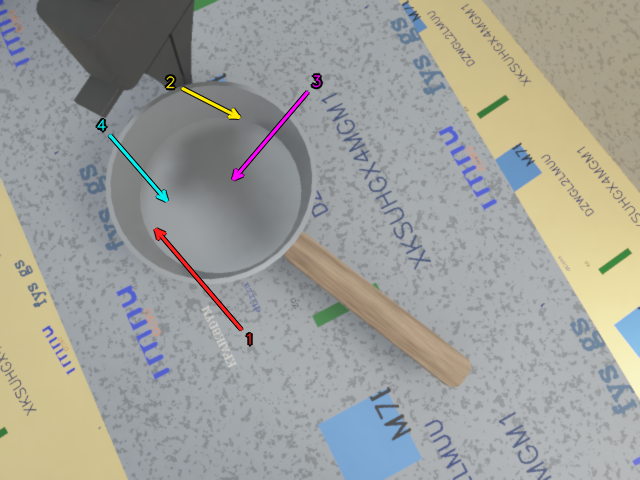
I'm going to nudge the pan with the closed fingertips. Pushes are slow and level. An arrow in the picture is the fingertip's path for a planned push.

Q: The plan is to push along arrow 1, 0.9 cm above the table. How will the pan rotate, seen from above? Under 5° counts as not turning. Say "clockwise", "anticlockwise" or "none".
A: clockwise
